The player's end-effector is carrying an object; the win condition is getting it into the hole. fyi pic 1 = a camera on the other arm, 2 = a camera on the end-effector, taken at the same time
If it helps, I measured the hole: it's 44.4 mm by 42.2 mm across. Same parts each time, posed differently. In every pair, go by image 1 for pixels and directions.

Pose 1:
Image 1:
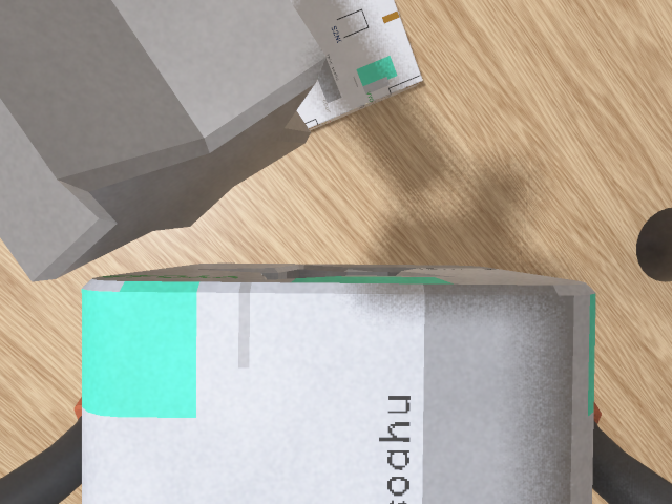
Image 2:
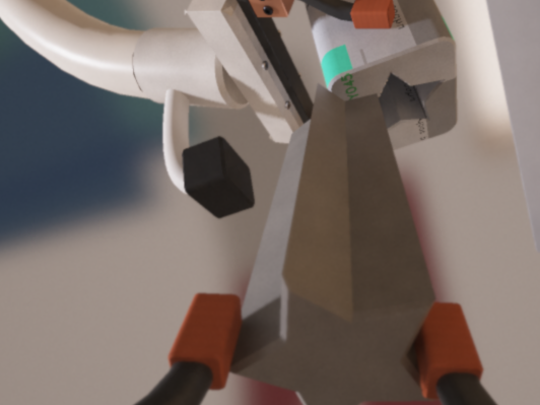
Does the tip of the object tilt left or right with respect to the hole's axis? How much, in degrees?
34° right
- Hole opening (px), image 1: (327, 270)

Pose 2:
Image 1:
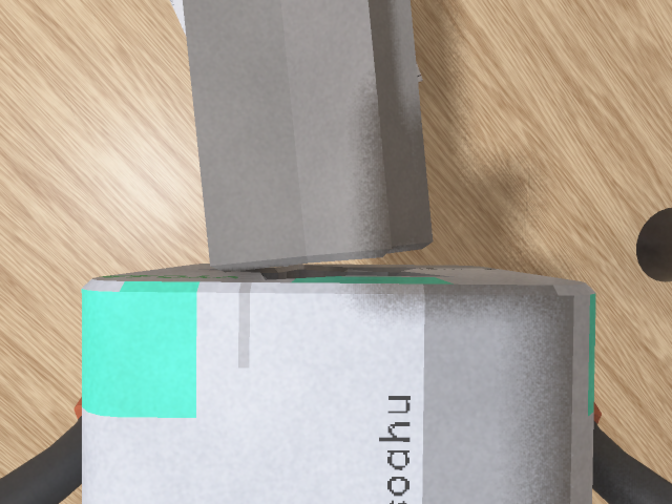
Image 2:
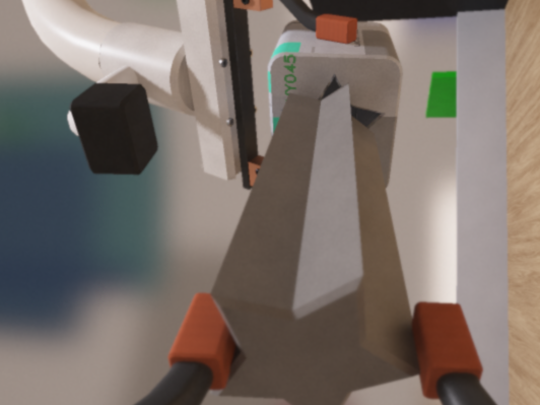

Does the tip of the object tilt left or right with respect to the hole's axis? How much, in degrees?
6° right
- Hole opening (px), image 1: (327, 270)

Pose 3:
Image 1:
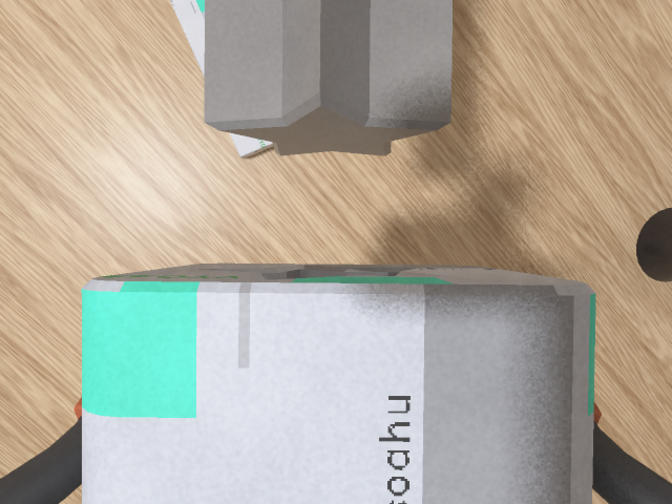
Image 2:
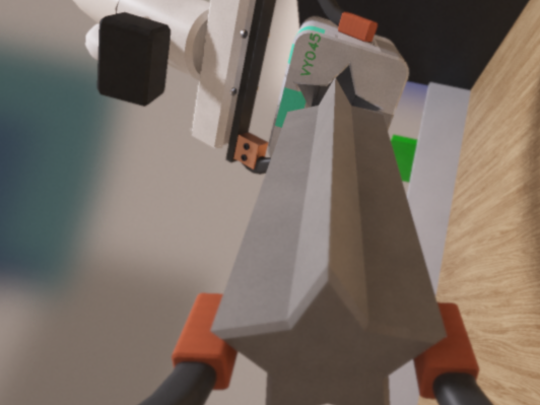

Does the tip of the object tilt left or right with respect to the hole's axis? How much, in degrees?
0°

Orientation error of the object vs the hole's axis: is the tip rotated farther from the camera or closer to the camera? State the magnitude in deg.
0°
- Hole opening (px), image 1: (327, 270)

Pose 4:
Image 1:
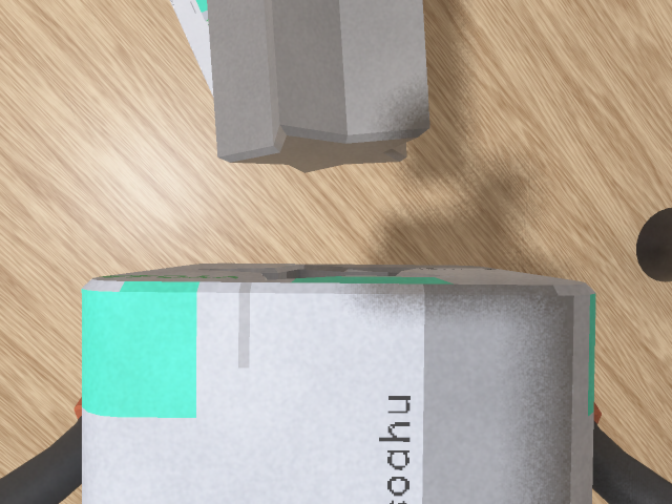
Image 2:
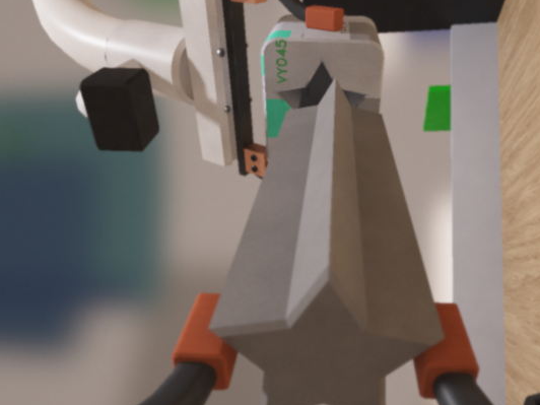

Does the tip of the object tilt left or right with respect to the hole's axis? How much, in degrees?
4° right

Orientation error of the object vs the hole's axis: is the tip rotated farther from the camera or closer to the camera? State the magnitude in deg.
0°
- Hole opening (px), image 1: (327, 270)

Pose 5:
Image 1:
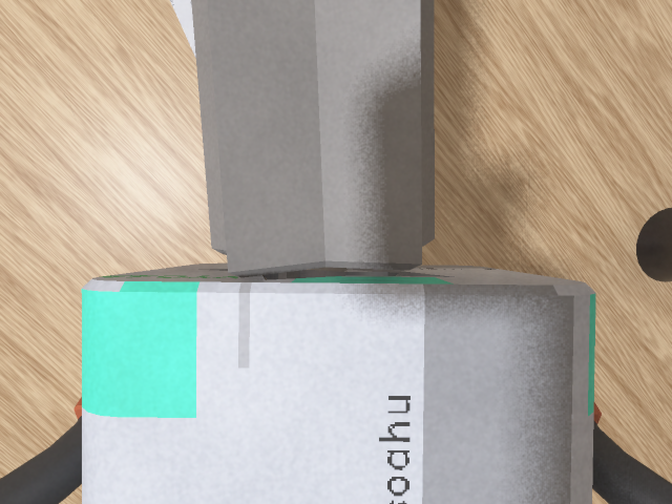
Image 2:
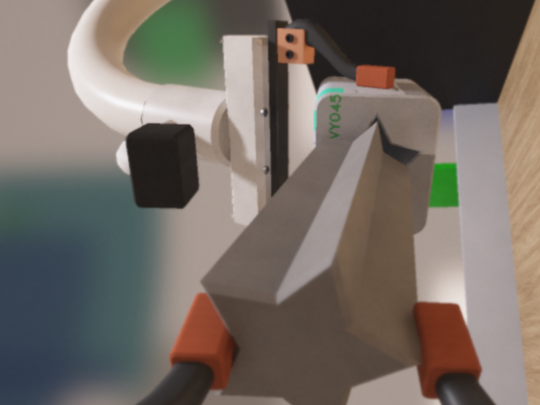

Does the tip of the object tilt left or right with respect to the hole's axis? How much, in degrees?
3° right

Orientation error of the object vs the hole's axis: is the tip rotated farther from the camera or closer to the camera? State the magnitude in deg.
8° farther
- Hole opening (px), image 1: (327, 270)

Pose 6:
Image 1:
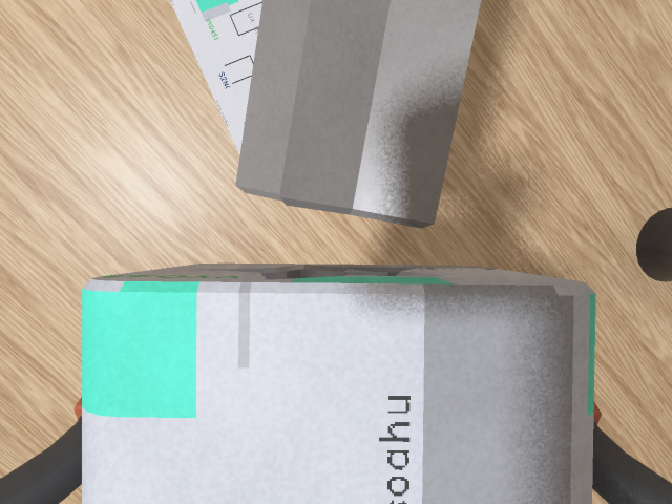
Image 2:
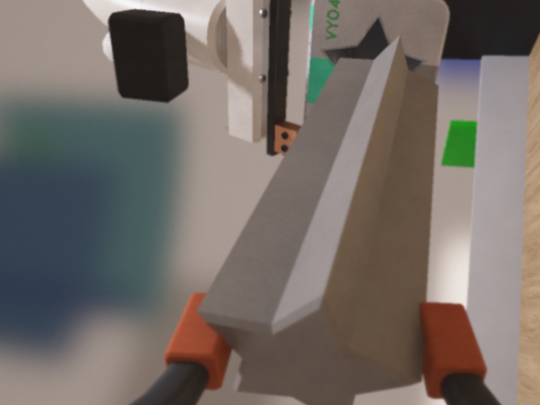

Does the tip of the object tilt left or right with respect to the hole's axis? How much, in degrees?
10° left

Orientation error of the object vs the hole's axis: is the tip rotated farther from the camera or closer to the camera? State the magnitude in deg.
7° farther
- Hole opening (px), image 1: (327, 270)
